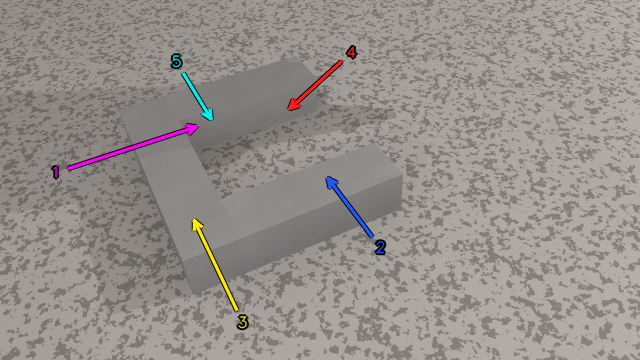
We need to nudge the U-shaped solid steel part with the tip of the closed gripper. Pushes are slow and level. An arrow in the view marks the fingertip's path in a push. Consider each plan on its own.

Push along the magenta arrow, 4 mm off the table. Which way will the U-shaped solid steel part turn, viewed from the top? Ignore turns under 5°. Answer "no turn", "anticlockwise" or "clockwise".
clockwise

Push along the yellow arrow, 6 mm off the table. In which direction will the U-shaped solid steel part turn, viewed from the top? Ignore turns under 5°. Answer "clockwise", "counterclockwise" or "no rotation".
clockwise
